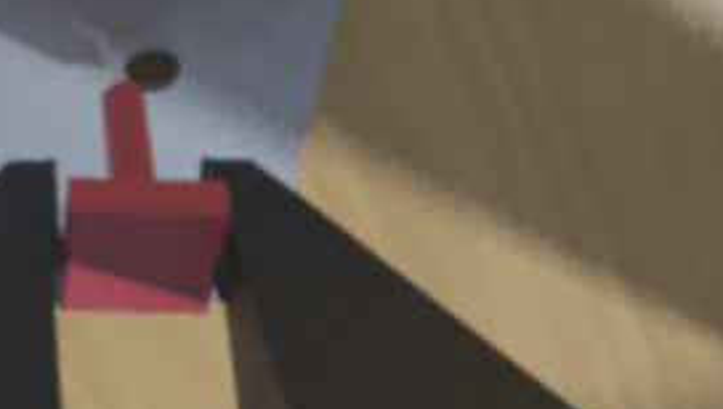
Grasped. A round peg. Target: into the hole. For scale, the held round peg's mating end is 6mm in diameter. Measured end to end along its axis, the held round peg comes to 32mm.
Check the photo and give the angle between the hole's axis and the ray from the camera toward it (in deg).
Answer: 40 deg
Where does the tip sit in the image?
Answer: (120, 81)
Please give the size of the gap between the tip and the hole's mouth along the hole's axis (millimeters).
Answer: 2.0 mm
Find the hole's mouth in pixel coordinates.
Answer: (151, 71)
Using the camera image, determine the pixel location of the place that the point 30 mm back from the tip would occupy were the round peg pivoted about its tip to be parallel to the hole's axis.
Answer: (142, 251)
